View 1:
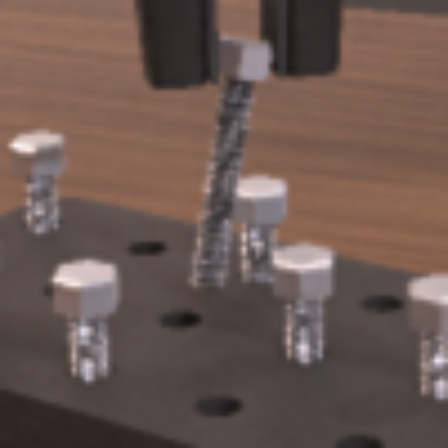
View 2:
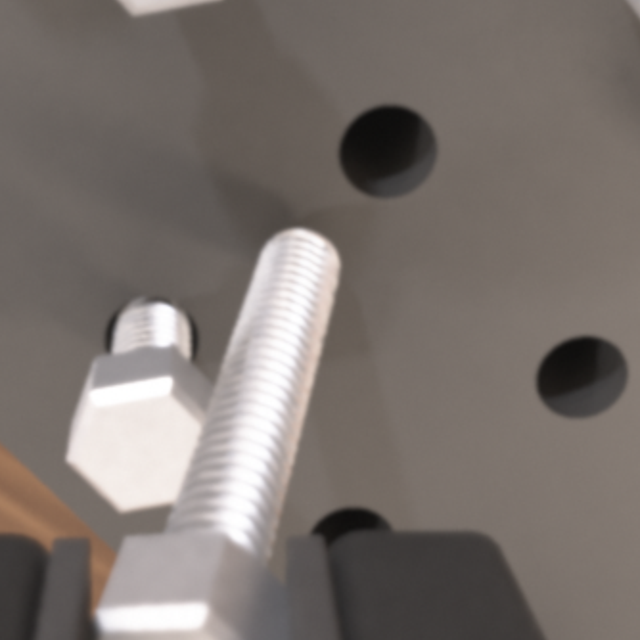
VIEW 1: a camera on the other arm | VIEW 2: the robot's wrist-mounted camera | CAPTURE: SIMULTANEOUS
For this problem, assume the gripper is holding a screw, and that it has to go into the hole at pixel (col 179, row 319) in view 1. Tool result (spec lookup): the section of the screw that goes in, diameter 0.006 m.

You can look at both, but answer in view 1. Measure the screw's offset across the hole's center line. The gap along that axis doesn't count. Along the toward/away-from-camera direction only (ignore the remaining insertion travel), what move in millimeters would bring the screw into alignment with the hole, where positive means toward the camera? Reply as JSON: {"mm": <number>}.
{"mm": 9.0}

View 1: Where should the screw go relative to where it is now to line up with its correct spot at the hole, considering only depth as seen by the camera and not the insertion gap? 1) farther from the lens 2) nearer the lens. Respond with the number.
2

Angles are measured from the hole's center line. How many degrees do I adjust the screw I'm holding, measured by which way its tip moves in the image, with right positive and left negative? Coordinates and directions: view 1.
11°

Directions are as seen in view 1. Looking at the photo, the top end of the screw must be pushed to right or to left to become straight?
left

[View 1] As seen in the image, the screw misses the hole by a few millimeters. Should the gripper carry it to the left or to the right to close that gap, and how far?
To the left, 4.8 mm

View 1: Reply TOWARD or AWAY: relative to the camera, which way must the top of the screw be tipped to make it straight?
TOWARD
